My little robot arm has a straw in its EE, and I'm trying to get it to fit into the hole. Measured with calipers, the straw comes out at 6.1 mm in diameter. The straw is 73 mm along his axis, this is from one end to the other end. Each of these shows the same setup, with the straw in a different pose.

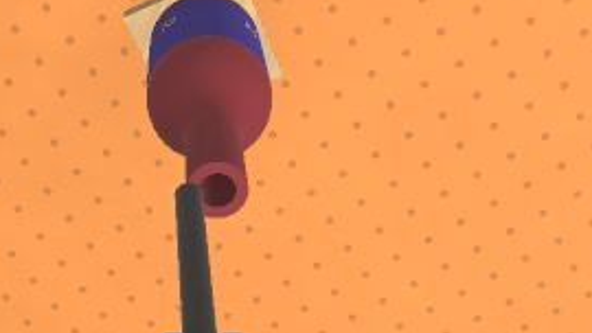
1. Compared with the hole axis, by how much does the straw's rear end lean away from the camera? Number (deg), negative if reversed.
2
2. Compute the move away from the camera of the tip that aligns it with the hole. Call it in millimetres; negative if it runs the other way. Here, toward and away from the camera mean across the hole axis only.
0.5
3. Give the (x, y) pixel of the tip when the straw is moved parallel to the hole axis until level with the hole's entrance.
(188, 190)

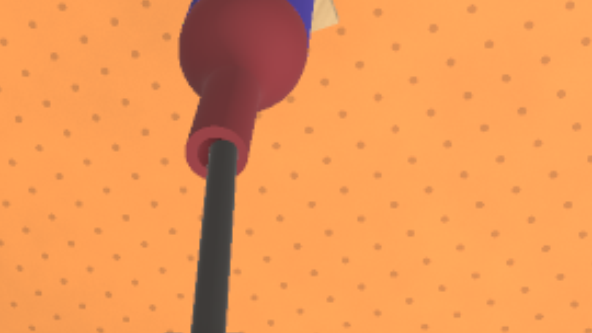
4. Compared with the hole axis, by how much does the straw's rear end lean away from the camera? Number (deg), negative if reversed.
6
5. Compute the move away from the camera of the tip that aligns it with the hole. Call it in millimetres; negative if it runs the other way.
3.3
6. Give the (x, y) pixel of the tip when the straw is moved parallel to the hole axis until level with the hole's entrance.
(225, 143)
